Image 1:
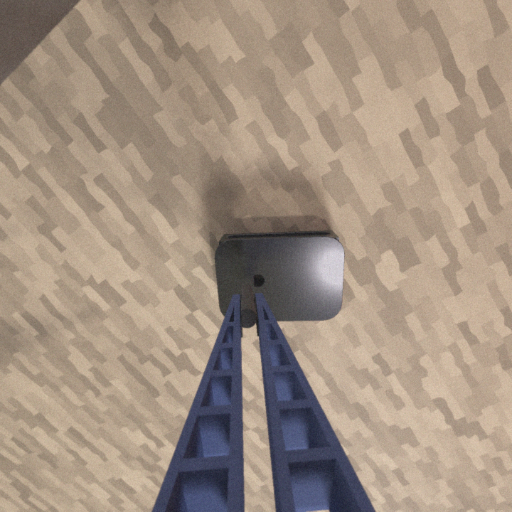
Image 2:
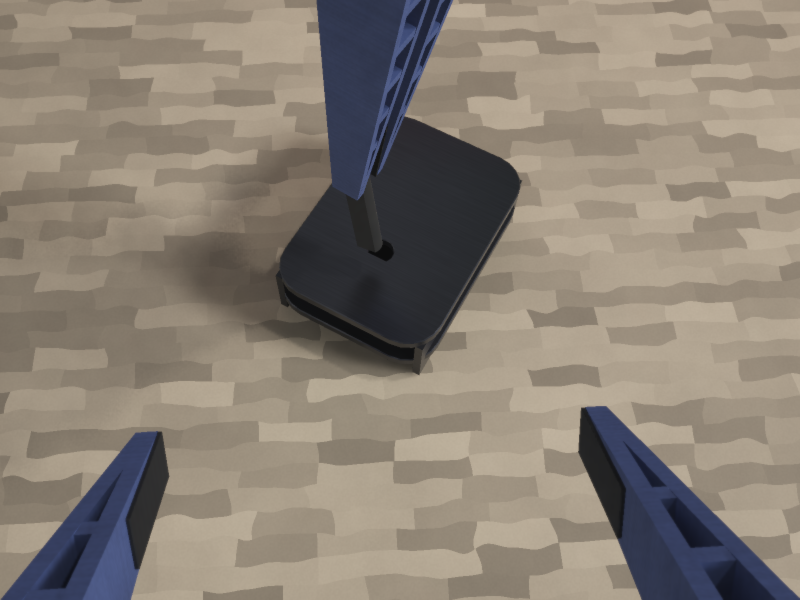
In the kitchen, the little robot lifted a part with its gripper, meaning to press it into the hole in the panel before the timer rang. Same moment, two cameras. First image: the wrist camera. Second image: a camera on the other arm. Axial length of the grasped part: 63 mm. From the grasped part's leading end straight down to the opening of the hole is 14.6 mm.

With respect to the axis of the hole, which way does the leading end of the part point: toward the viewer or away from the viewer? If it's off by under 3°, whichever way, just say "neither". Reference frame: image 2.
Toward
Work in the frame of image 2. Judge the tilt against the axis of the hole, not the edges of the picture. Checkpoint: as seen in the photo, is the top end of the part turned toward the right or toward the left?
left
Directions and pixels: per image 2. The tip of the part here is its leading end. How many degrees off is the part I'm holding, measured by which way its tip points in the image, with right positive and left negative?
8°
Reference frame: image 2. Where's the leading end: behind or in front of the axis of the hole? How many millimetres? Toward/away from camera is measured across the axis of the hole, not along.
In front, 6.6 mm
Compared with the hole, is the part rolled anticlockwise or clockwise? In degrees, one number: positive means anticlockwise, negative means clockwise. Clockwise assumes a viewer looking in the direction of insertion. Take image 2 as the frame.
0
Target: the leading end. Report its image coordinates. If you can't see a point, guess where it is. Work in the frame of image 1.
(245, 289)
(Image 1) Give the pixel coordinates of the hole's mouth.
(257, 280)
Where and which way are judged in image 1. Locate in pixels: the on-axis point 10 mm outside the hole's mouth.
(257, 286)
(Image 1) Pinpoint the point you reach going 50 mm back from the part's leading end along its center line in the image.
(246, 310)
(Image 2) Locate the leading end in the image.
(370, 245)
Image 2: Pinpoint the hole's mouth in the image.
(380, 250)
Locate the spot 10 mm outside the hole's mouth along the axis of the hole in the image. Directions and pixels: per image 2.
(381, 236)
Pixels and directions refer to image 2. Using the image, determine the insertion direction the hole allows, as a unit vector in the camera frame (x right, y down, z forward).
[-0.03, 0.46, 0.89]
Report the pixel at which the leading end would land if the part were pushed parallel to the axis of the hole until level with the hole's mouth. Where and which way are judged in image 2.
(370, 266)
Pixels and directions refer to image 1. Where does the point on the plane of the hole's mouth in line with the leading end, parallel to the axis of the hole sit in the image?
(247, 280)
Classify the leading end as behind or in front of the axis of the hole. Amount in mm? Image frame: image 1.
Behind, 1.2 mm
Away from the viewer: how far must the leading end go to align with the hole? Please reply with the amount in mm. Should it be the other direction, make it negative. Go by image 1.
-1.2
